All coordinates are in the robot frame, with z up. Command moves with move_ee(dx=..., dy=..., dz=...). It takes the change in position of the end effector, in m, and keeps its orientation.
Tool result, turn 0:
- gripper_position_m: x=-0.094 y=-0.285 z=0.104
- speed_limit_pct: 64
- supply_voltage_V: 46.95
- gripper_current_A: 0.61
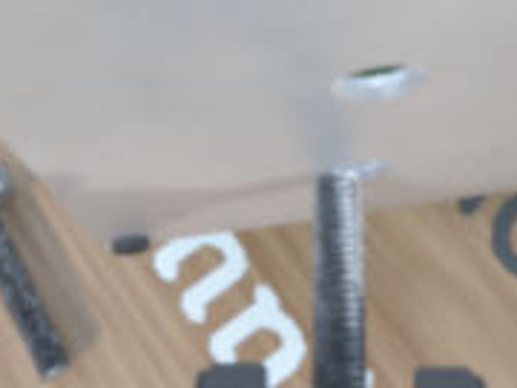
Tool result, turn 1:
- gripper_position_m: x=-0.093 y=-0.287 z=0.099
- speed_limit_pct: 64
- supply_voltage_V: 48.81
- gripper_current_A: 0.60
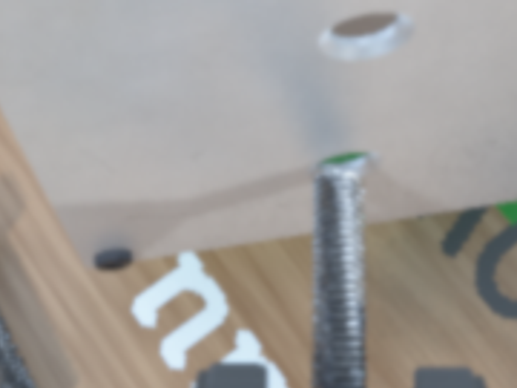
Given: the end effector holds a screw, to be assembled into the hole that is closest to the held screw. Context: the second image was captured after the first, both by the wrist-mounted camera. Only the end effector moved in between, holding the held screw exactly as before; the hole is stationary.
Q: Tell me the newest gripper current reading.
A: 0.60 A
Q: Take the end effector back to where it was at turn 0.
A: move_ee(dx=-0.001, dy=0.002, dz=0.005)
